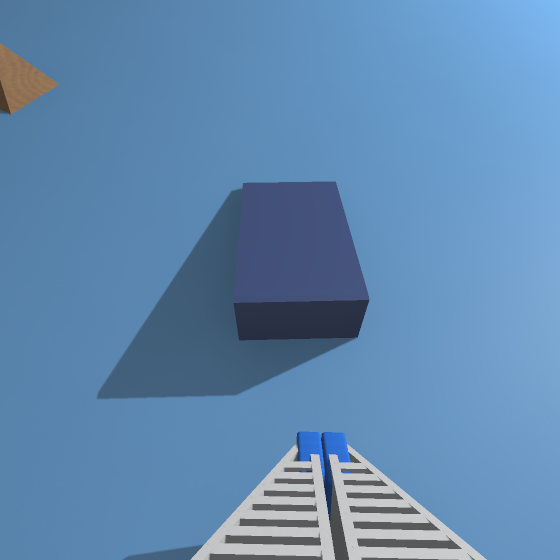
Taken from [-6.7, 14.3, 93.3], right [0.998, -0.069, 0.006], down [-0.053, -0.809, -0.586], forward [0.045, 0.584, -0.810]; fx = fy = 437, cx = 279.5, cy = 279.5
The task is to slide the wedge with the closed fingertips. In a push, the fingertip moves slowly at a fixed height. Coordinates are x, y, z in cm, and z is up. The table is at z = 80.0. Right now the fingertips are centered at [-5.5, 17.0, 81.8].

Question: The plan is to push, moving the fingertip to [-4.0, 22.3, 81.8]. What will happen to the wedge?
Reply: It slides, and turns counterclockwise by about 10° (seen from above).

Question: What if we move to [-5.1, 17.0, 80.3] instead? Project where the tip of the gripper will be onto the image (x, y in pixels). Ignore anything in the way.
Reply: [329, 472]
